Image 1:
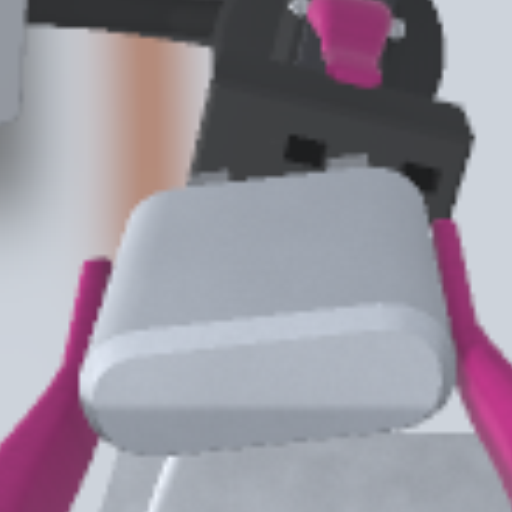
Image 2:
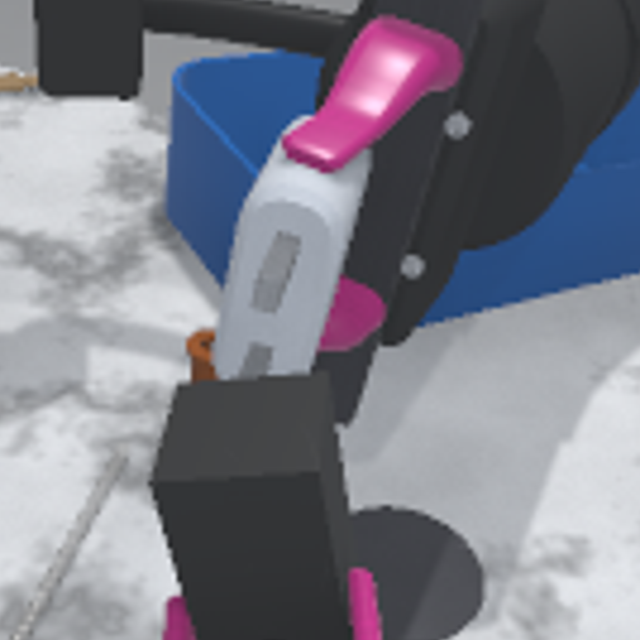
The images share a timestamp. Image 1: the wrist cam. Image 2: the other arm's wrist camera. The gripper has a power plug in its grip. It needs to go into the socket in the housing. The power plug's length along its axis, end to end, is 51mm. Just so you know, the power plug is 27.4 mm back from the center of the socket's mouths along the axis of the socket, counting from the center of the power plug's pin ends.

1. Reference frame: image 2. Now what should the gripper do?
Tilt the power plug's back end 7 degrees left, pivoting on its tip. Roll it 21 degrees clockwise, as seen from its back end. Move the power plug 10 mm right and 14 mm away from the camera. Then slide it straight in.

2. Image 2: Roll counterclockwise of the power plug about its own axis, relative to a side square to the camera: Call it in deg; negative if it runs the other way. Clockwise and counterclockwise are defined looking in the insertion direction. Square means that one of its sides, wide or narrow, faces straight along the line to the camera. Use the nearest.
-8
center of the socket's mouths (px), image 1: [362, 164]
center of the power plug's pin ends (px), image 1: [279, 174]
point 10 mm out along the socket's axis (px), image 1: [364, 185]
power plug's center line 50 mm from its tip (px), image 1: [267, 386]
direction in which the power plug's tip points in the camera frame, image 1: [-0.02, -0.36, 0.93]
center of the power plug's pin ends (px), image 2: [252, 354]
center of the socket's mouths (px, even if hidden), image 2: [288, 547]
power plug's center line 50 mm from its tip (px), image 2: [308, 219]
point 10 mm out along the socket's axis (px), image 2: [293, 500]
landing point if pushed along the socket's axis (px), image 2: [231, 466]
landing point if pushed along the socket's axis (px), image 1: [287, 117]
